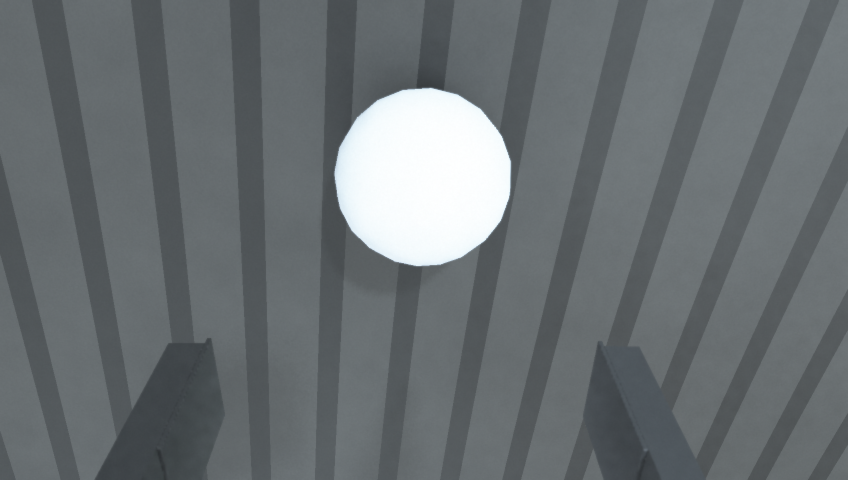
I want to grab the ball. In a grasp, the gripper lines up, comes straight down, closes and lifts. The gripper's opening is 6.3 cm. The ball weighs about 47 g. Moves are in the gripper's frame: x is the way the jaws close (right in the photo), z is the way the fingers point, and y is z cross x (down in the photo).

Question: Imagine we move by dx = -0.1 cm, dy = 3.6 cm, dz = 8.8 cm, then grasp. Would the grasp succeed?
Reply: No.

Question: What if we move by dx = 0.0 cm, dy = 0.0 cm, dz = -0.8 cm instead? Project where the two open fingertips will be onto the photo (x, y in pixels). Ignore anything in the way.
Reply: (204, 412) and (602, 414)

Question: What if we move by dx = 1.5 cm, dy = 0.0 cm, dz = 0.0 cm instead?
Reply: (310, 378) and (678, 380)
